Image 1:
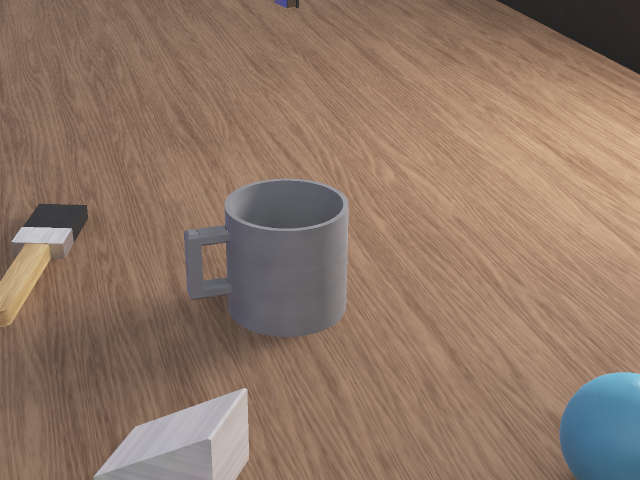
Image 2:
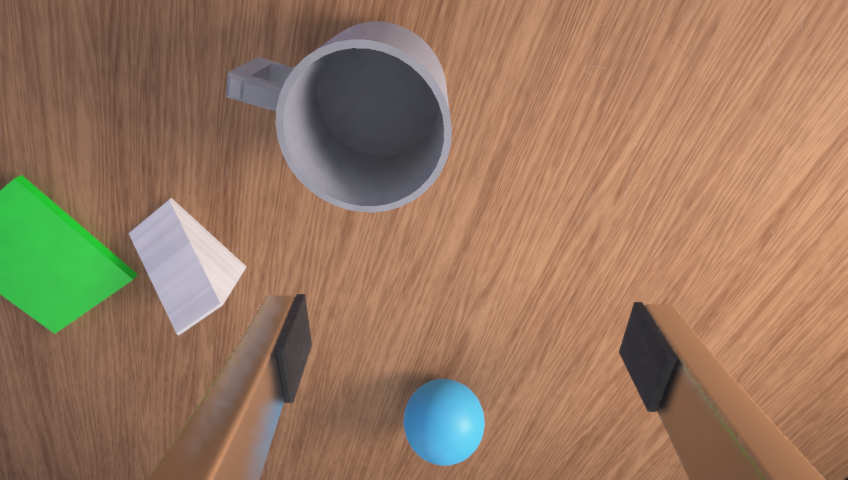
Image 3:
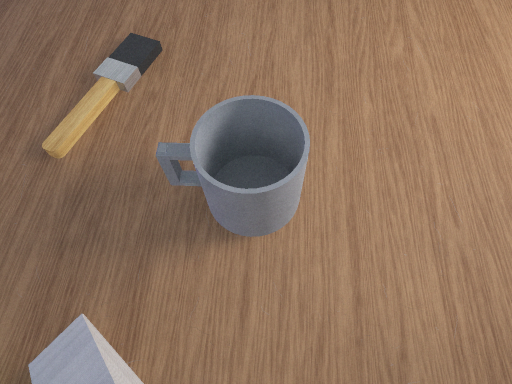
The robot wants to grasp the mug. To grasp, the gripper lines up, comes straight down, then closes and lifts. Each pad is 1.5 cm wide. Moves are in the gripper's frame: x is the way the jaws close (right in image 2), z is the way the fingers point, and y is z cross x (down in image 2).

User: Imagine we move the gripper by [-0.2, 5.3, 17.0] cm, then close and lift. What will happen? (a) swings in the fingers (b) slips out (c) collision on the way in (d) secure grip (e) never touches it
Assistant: e
